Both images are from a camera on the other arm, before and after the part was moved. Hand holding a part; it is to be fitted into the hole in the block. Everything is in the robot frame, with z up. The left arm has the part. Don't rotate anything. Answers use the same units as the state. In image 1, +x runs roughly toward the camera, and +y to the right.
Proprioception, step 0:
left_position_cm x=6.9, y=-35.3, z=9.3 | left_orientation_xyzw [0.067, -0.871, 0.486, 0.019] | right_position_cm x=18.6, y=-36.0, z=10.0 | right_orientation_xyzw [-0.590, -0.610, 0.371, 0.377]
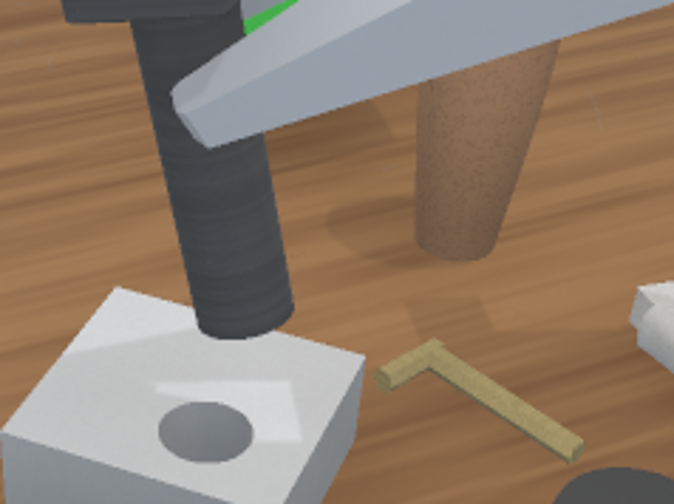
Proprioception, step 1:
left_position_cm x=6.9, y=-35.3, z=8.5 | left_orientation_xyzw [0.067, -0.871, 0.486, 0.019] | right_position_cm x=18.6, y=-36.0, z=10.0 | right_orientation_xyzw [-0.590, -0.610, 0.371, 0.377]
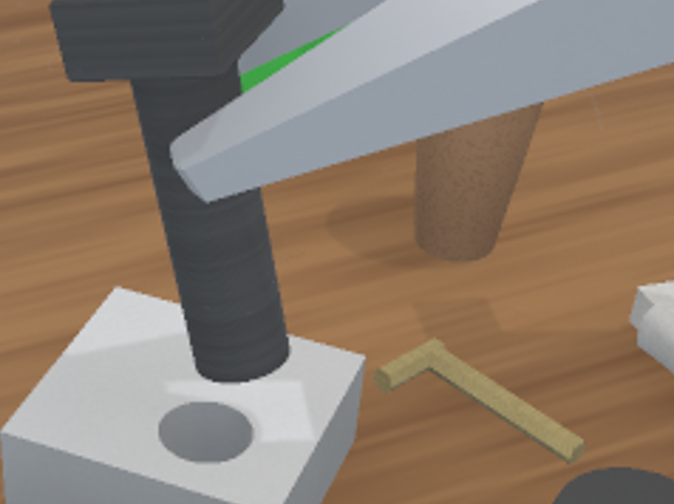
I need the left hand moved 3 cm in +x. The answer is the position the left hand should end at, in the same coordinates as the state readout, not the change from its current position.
x=9.9, y=-35.3, z=8.5
